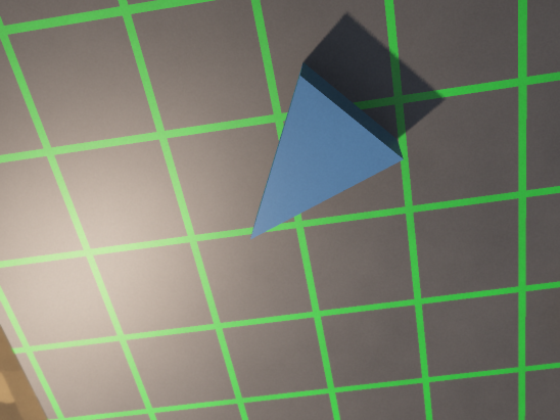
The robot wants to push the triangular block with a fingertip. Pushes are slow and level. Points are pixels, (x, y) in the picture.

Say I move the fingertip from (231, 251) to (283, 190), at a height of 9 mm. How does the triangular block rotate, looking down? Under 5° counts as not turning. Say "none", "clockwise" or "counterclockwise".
none
